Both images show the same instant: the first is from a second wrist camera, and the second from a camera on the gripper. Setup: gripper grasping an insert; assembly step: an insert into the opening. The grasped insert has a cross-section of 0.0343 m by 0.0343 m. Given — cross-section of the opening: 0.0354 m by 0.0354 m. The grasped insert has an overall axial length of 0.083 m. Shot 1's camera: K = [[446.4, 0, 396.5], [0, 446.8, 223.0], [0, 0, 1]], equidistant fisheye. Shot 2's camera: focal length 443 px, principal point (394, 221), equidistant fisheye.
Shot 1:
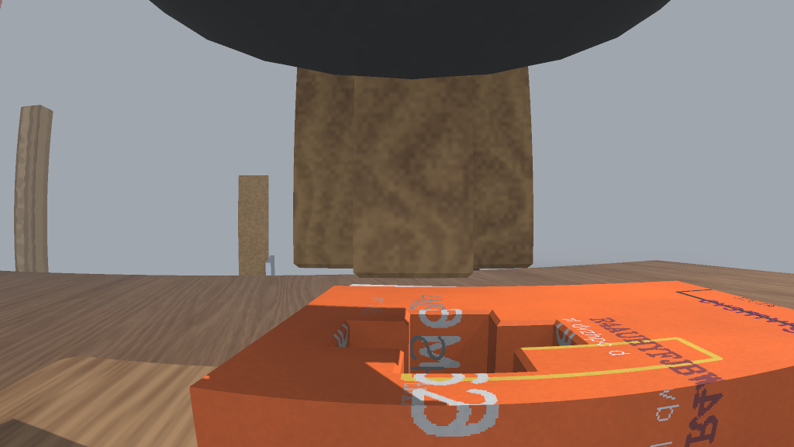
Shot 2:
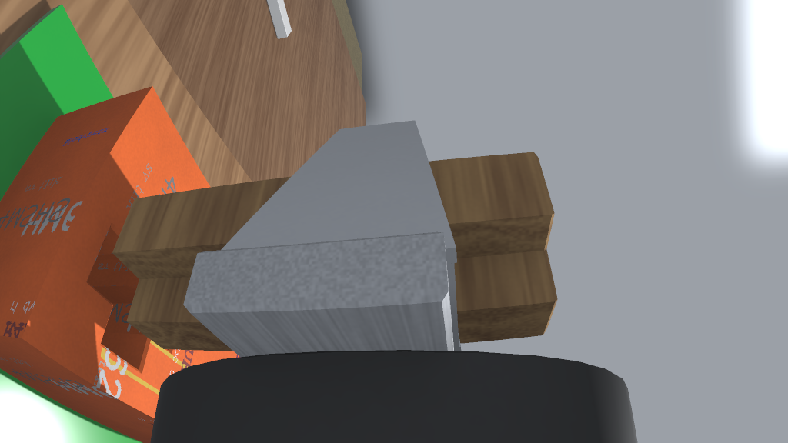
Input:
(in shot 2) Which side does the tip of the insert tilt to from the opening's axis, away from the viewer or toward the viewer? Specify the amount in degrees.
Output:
0 deg
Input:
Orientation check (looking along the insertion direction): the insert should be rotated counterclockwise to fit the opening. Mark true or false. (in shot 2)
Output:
False
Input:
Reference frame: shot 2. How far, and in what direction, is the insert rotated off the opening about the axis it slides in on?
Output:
2 degrees counterclockwise
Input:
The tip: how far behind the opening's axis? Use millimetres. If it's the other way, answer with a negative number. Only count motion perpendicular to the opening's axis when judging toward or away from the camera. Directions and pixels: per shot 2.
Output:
-4
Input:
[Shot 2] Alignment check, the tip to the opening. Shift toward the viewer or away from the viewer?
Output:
Away
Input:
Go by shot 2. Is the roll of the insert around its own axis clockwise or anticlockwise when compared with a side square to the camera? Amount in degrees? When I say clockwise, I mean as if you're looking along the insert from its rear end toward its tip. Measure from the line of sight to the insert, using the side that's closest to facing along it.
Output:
Clockwise, 34 deg
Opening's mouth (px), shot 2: (142, 293)
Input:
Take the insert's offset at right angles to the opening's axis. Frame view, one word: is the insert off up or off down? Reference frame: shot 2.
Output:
up
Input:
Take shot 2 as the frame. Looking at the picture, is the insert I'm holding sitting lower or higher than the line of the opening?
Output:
higher
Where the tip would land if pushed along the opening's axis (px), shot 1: (412, 329)
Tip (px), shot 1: (413, 264)
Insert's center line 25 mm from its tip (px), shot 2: (255, 263)
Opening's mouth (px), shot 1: (455, 333)
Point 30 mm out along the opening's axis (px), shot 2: (243, 290)
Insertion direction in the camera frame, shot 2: [-0.99, 0.09, 0.12]
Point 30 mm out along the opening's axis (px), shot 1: (456, 136)
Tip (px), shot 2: (162, 269)
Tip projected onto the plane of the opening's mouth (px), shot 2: (130, 270)
